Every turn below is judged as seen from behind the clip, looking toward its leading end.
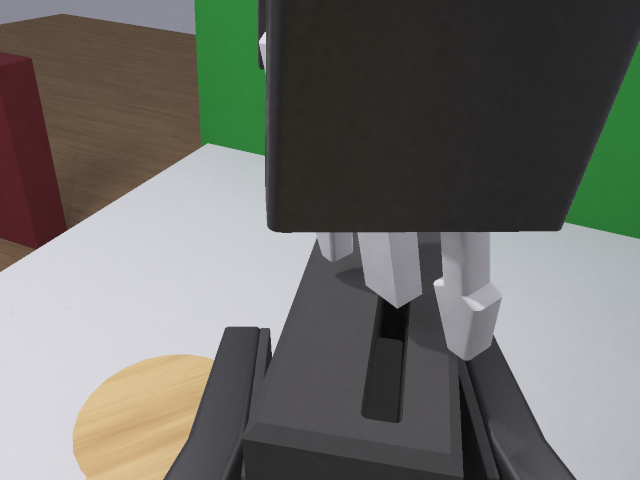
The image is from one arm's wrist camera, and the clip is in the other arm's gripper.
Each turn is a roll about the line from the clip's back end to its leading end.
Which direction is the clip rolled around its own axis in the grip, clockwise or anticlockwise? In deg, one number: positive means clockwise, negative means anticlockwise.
-26
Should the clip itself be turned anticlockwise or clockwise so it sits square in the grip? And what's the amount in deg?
26 degrees clockwise
